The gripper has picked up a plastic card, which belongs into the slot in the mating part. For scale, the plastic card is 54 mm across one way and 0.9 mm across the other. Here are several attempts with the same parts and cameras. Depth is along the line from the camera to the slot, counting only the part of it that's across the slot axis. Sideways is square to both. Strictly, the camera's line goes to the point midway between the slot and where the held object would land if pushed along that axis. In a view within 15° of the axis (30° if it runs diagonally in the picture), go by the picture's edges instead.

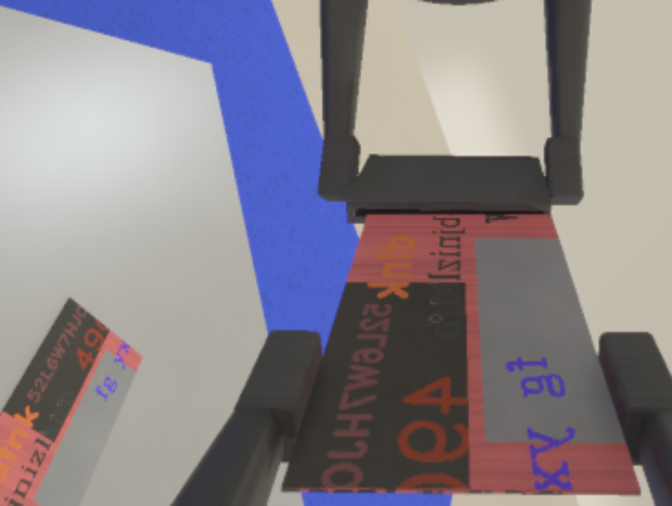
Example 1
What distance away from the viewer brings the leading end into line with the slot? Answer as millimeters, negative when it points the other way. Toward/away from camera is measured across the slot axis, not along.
0.4

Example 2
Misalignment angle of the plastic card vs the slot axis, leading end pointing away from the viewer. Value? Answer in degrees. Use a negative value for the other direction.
-1

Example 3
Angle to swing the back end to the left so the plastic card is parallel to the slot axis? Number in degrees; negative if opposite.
2

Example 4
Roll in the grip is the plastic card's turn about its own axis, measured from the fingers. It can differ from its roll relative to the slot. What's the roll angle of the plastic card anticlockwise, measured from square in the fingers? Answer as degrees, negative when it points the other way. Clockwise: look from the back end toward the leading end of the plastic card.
0

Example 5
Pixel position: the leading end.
[459, 215]

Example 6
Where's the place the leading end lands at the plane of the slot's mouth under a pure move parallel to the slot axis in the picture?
[459, 214]

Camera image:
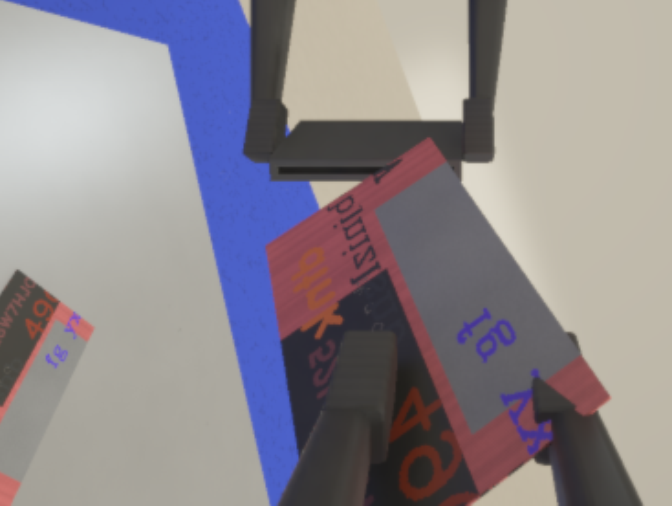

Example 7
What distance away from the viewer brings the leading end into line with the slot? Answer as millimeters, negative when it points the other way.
1.3

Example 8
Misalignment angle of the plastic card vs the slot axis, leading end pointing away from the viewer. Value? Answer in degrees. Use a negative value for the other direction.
-1

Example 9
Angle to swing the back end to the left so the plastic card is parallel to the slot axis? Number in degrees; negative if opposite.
25

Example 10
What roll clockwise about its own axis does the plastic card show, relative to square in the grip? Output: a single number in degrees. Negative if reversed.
-26

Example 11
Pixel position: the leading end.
[349, 190]

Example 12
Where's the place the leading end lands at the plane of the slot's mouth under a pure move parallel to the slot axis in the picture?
[360, 164]

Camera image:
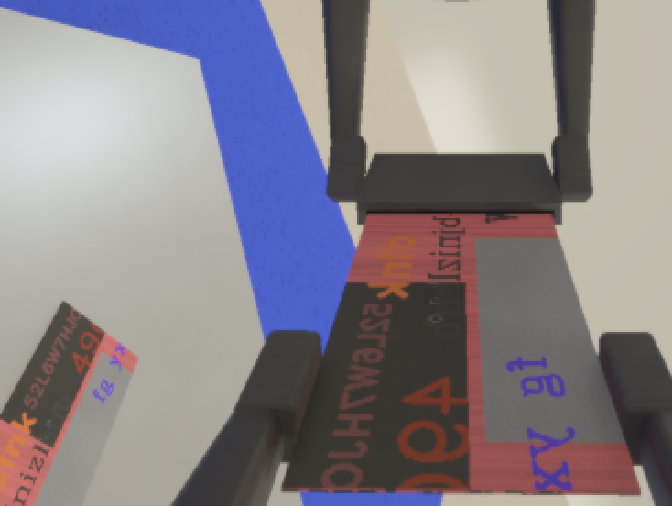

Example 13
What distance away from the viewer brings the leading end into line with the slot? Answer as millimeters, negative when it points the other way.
0.0

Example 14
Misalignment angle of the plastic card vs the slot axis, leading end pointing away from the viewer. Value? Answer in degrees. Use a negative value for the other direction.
0

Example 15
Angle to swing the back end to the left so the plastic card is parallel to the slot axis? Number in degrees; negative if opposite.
0

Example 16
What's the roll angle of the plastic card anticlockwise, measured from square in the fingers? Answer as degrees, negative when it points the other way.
0

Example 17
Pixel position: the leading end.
[459, 215]

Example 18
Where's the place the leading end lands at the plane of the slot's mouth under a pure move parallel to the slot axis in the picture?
[459, 214]

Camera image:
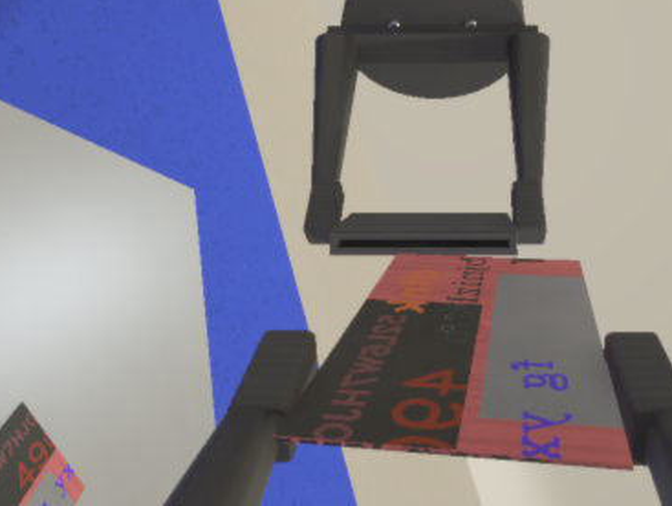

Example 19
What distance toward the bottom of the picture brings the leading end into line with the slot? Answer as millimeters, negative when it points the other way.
-1.0

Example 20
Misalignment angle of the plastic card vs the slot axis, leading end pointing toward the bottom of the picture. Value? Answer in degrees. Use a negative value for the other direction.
-6

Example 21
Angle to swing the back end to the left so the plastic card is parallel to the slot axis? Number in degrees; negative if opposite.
-7

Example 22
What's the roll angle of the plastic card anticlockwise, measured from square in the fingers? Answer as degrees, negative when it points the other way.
0

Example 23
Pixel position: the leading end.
[486, 258]

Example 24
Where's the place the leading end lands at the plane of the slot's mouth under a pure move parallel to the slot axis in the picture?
[484, 247]

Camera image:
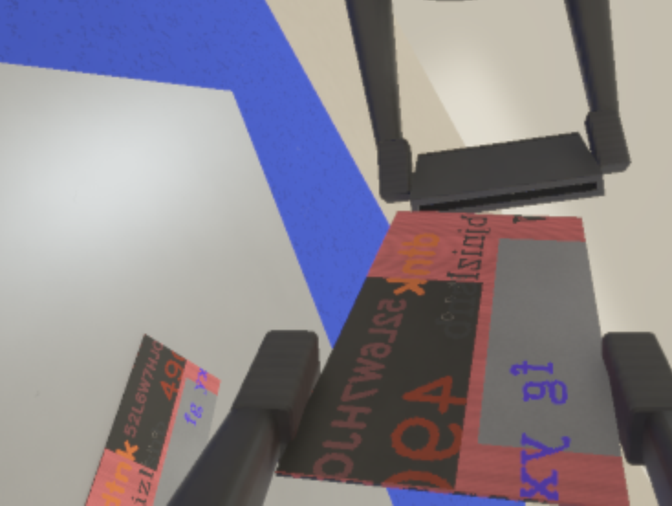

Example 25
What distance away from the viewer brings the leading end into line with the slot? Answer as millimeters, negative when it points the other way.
1.5

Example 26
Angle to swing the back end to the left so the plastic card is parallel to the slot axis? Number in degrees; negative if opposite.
-7

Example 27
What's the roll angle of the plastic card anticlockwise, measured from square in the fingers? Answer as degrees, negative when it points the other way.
2

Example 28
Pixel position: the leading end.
[487, 214]

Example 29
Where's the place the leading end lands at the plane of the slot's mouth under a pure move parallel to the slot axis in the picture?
[485, 196]

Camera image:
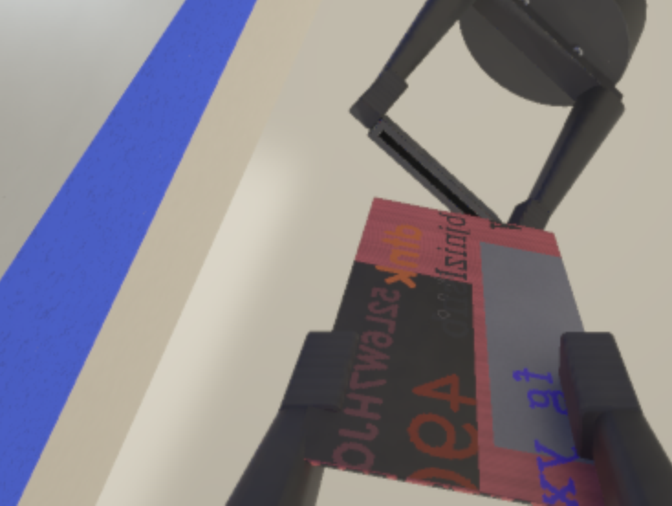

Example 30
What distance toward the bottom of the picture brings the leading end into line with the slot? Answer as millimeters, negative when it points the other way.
-3.6

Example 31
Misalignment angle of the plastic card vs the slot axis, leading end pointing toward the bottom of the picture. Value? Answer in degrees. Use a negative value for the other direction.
-15

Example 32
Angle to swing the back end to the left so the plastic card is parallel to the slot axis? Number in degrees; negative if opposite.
-7

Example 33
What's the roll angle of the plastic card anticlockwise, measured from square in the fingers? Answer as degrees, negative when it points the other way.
-12

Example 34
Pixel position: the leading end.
[464, 215]

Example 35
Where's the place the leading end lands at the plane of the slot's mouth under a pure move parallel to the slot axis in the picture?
[454, 198]

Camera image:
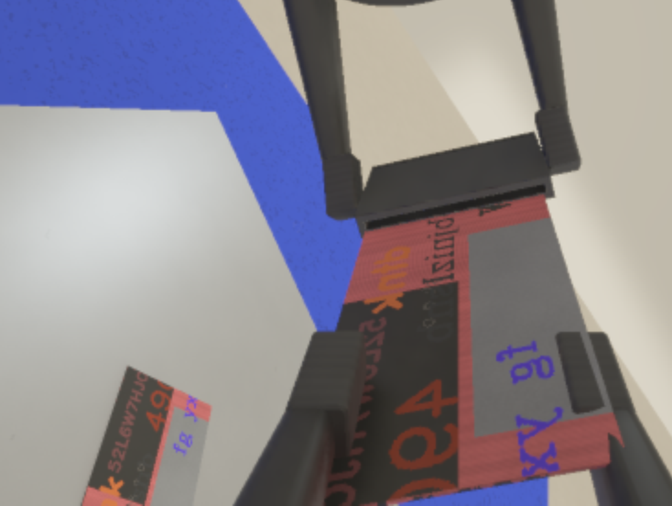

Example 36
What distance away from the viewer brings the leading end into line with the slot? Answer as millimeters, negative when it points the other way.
0.2

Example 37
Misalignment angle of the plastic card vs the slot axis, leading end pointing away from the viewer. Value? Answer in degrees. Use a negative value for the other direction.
0

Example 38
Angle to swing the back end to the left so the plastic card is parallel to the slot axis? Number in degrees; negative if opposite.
0

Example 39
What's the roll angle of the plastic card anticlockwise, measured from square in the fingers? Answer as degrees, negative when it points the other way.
13

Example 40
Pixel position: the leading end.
[453, 214]

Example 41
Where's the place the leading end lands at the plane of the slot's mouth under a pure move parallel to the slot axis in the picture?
[453, 206]

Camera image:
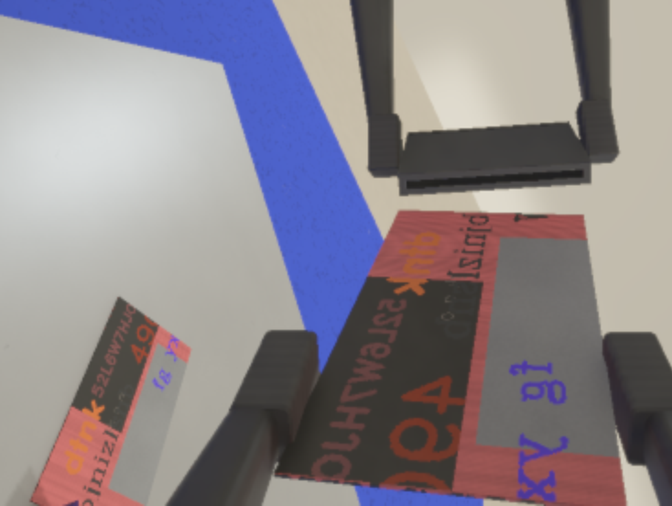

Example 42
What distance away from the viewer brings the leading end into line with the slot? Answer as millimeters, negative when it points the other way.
-3.8

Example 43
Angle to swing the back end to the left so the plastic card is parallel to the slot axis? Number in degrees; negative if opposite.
-8

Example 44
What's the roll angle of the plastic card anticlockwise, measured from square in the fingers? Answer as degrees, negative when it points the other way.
2

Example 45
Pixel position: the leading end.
[489, 213]

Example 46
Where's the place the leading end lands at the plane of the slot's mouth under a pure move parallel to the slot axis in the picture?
[486, 191]
